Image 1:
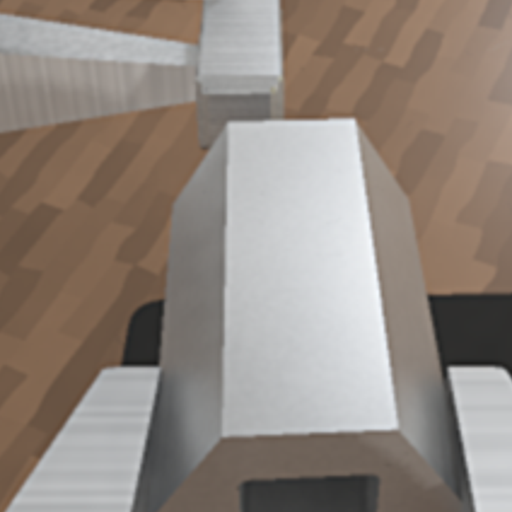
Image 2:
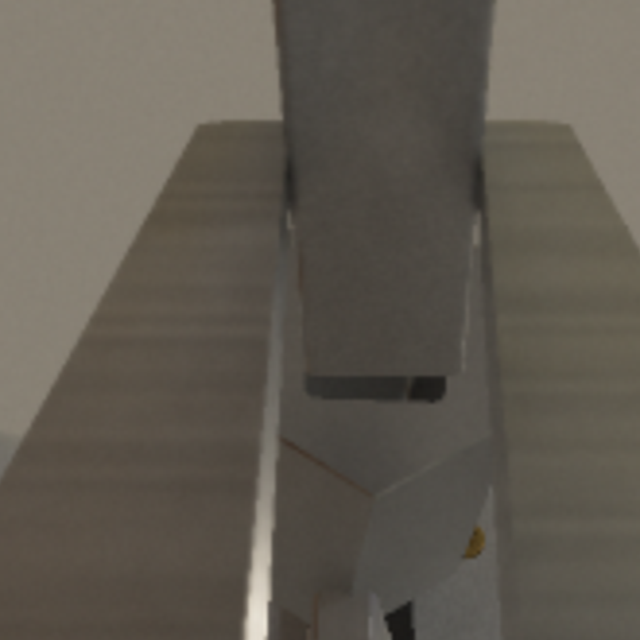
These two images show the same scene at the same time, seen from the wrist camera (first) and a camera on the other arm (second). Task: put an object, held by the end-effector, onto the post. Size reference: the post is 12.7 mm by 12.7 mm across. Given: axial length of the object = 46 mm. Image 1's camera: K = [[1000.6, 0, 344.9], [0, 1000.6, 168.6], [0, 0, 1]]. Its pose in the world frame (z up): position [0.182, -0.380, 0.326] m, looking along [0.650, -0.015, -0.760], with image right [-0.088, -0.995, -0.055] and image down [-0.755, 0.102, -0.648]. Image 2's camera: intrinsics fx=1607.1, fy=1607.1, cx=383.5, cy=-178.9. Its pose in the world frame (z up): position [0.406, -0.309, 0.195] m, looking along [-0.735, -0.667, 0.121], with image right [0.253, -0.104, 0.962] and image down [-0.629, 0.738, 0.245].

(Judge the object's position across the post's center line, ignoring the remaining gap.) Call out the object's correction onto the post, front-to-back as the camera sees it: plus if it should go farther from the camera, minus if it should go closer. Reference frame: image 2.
-6.9 mm

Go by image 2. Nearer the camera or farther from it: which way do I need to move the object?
Nearer the camera.

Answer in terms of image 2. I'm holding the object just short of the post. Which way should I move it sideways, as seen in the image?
Right.

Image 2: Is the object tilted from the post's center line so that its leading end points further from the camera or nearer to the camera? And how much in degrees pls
1° nearer

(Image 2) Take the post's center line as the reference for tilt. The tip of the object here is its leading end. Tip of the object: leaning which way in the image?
Right
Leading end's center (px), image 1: [291, 200]
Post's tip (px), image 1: [240, 119]
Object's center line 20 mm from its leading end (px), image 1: [298, 316]
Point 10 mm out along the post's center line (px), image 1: [239, 158]
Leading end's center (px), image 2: [375, 332]
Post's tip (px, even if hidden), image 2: [383, 312]
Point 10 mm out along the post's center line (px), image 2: [383, 363]
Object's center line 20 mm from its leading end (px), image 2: [358, 413]
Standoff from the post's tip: 19.0 mm
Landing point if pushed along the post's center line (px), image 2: [374, 235]
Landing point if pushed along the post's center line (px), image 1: [288, 124]

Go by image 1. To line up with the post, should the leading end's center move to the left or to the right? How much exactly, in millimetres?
7.0 mm left
